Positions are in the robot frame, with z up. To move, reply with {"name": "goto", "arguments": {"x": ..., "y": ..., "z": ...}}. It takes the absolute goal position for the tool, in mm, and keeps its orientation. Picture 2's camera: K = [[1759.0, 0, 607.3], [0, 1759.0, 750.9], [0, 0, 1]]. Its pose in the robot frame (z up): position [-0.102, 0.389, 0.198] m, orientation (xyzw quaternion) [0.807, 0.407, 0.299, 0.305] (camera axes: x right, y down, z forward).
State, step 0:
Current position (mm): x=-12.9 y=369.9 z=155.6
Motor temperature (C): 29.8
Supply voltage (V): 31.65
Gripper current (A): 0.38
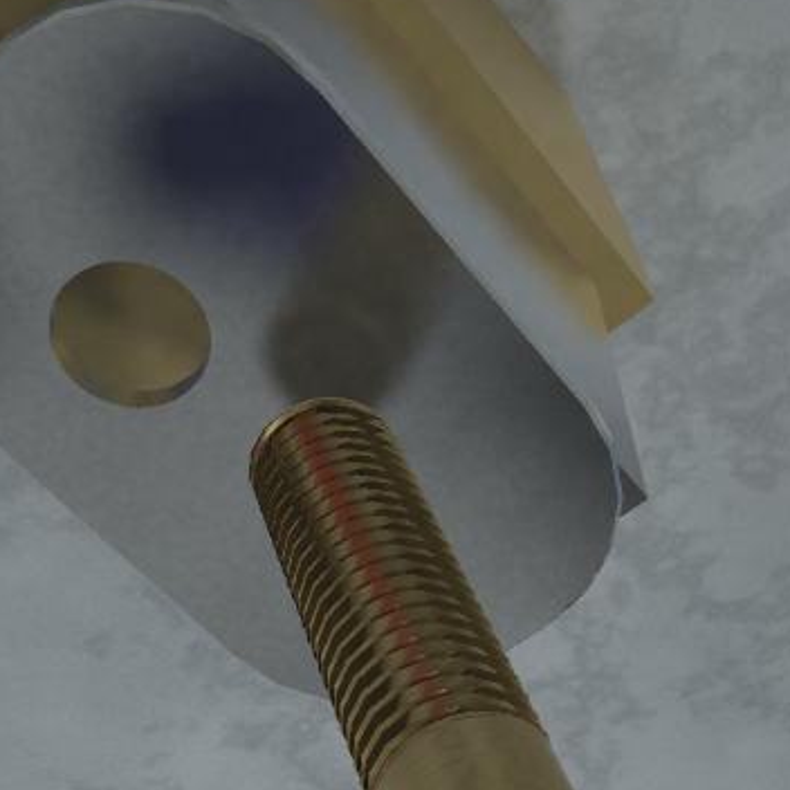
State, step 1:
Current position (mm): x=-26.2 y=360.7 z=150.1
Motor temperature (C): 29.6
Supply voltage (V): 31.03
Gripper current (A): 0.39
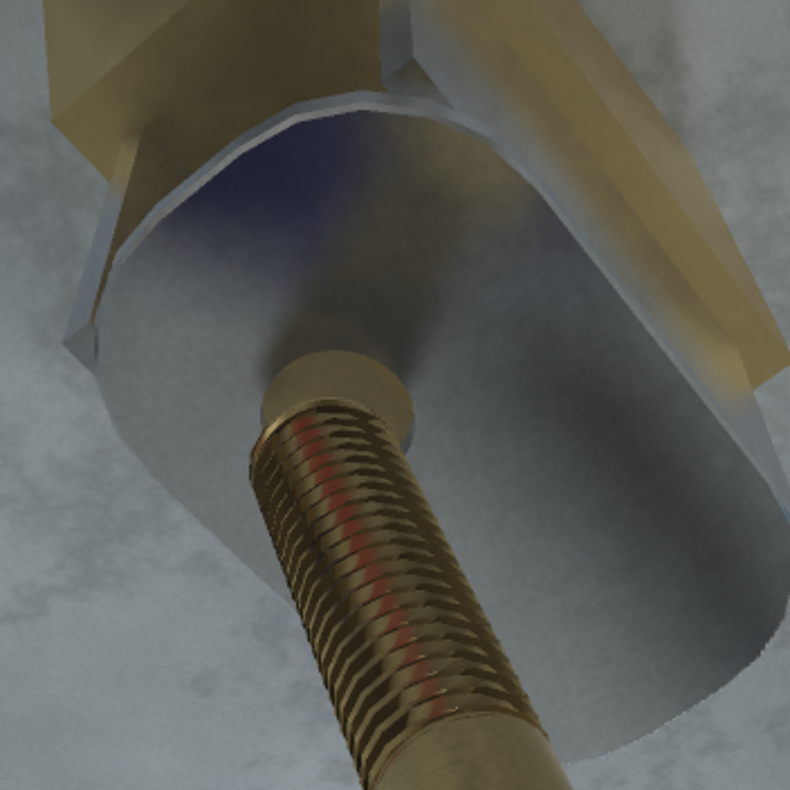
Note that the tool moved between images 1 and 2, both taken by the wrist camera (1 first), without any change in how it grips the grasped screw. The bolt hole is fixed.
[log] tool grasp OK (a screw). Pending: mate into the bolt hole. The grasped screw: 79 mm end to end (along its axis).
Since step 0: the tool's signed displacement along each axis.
x=-13.3 y=-9.2 z=-5.5
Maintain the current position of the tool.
{"name": "goto", "arguments": {"x": -26.2, "y": 360.7, "z": 150.1}}
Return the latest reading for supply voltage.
31.03 V
